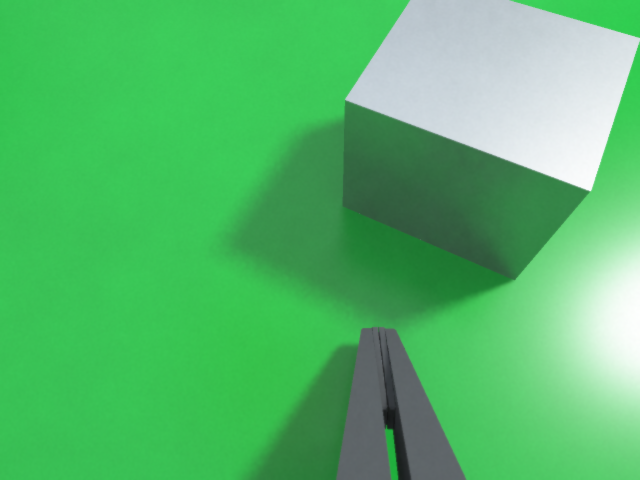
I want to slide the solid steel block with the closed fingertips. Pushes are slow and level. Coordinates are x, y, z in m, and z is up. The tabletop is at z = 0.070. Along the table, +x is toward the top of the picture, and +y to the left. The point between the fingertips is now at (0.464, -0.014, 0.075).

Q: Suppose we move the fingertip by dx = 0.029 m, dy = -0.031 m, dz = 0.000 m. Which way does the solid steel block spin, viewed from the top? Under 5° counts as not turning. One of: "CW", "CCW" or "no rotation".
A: CCW
